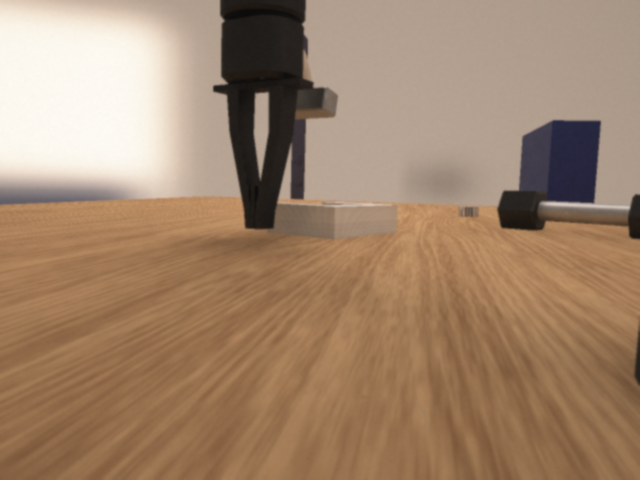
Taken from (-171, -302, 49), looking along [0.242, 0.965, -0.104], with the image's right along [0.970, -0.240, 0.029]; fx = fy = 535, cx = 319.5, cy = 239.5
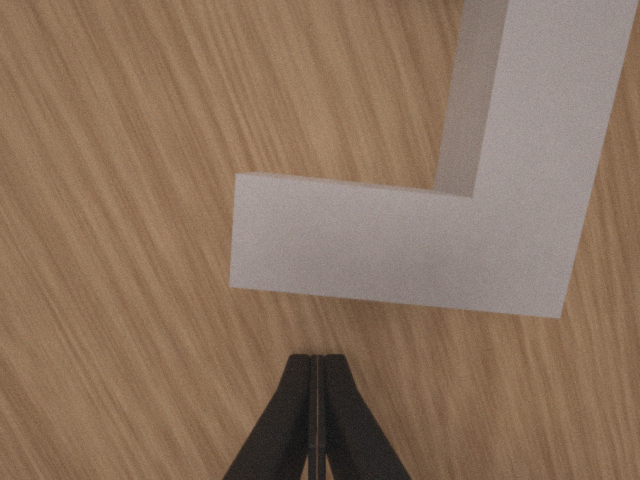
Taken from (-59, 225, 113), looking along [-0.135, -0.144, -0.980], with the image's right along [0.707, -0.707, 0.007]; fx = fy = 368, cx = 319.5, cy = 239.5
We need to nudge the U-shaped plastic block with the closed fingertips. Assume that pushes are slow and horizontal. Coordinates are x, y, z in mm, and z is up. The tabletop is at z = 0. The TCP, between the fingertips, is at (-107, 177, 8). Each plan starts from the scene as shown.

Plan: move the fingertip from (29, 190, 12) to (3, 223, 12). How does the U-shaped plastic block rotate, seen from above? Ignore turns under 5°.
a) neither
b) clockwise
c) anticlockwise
c

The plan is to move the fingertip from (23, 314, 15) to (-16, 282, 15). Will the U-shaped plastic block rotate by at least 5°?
Yes

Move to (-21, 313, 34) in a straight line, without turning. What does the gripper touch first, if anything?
The U-shaped plastic block
